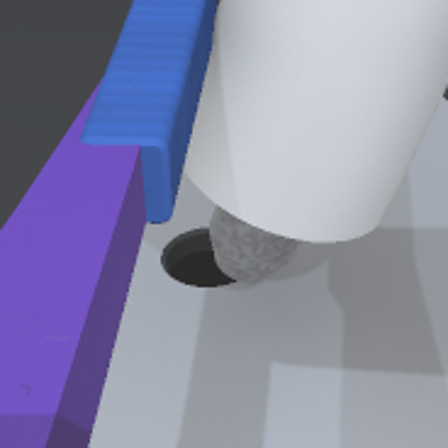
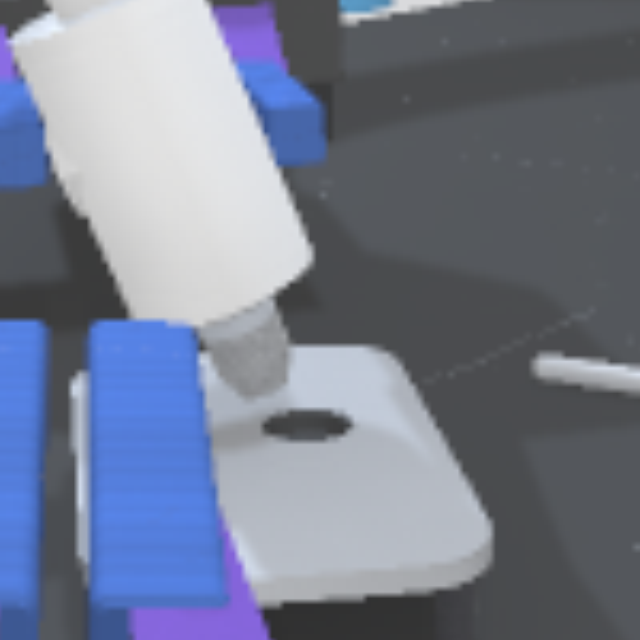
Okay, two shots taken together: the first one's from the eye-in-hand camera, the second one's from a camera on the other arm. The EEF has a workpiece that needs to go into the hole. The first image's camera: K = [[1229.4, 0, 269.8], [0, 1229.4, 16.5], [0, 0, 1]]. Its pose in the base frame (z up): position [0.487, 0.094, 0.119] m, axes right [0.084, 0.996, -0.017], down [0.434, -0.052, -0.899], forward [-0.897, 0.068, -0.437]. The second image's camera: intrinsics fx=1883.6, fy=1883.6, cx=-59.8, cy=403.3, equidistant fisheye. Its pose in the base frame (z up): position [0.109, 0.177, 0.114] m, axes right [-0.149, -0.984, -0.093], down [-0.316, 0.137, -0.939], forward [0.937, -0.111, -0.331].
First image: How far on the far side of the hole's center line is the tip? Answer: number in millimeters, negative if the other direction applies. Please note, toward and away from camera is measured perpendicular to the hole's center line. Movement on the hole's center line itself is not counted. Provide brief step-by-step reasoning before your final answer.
The first image: tip at (242, 263), hole at (210, 256)
The second image: tip at (265, 386), hole at (308, 424)
Let g be the gap along the axis, d the offset away from the first image's camera, and s the offset to the right in the first image
s ≈ 4.2 mm
In the first image it looks -1.1 mm out along the axis: 0.8 g + 0.6 d - 0.01 s = -1.1
In the second image it looks 5.8 mm out along the axis: 0.94 g - 0.34 d - 0.1 s = 5.8
Solving: g = 4.0 mm, d = -7.1 mm
Final answer: -7.1
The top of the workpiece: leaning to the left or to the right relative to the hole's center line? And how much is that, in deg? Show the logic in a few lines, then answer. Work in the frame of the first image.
Tip at (242, 263)
30 mm back along its center line: (320, 74)
If it were straight, that would be at (235, 55)
The difference has a component of 83.2 px to the right
At about 8.52 px/mm, that's 83.2 / 8.52 = 9.8 mm
Its top leans asin(9.8 / 30) = 19° that way, so its tip points to the left
Final answer: Right, 19°
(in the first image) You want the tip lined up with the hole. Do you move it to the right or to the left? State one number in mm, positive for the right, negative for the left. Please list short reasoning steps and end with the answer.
Tip at (242, 263), hole at (210, 256)
Gap along the axis ≈ 4.0 mm
Pushed straight in, it lands at (243, 288)
Its miss has a component of 31.8 px to the right
Scale that way ≈ 7.57 px/mm
Offset = 31.8 / 7.57 = 4.2 mm
Final answer: -4.2
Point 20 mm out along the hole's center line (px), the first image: (204, 128)
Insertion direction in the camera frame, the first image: [0.02, 0.90, 0.44]
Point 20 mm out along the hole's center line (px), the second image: (303, 292)
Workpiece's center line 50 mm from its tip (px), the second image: (131, 76)
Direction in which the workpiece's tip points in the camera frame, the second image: [0.42, 0.87, 0.27]
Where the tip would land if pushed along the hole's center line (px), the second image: (266, 412)
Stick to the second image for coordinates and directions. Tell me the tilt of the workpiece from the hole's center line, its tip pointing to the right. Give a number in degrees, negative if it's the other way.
19
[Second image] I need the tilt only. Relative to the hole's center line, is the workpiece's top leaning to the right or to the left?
Left
